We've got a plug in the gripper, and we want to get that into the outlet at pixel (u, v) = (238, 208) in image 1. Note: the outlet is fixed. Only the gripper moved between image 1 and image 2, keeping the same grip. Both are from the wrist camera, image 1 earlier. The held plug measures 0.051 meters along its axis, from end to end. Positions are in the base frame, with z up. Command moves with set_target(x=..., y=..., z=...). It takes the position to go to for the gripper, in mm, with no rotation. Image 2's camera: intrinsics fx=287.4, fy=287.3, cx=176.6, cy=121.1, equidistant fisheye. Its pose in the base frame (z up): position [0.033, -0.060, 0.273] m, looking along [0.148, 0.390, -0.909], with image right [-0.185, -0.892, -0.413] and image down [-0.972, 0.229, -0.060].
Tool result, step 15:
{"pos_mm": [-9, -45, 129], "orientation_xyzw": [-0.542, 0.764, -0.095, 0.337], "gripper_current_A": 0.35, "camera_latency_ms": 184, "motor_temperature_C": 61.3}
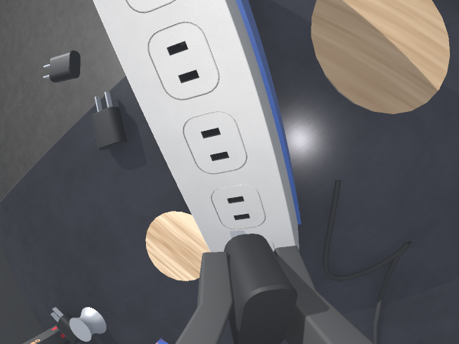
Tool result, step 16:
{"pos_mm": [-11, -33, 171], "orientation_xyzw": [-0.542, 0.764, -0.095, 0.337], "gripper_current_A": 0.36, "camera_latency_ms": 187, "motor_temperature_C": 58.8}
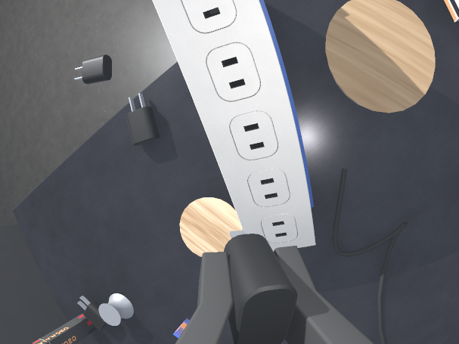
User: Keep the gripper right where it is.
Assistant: set_target(x=-11, y=-33, z=171)

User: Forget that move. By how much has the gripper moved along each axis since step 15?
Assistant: [-2, 12, 42]
